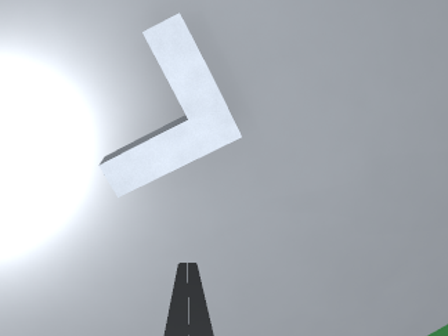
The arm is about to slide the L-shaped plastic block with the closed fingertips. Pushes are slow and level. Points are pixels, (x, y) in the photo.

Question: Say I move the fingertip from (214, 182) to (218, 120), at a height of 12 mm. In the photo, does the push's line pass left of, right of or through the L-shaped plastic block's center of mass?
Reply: Right of it

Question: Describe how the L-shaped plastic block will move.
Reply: It slides, and turns counterclockwise by about 20° (seen from above).
